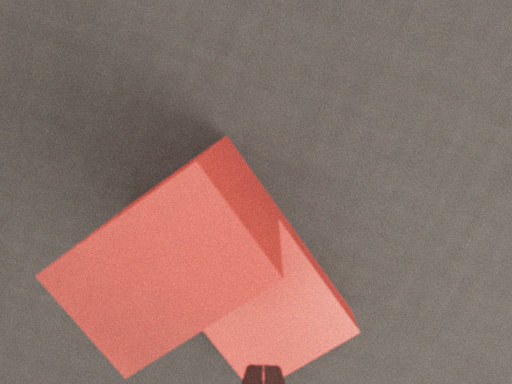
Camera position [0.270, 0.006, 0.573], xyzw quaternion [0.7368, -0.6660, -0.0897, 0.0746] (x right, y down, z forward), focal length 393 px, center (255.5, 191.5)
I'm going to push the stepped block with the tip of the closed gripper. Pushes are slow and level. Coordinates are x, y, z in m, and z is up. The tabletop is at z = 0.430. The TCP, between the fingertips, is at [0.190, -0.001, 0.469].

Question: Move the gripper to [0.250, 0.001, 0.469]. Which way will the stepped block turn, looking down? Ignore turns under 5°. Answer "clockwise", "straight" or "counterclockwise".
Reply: counterclockwise
